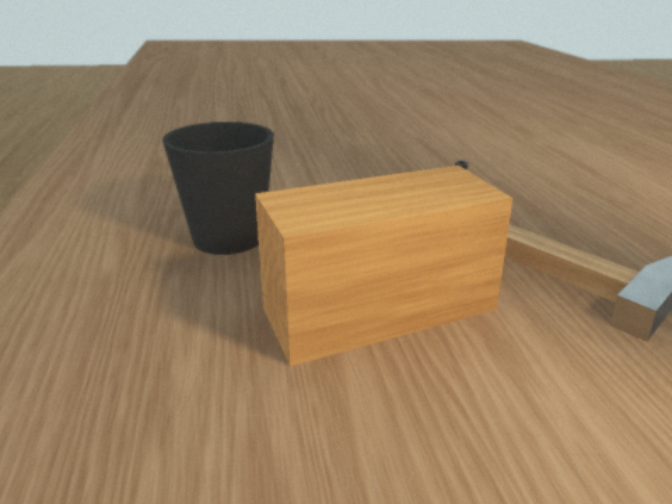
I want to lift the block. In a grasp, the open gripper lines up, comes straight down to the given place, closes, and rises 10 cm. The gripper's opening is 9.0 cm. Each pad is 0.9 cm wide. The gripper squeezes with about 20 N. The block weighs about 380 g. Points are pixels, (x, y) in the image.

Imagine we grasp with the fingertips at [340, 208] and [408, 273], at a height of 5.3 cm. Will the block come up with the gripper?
Yes.
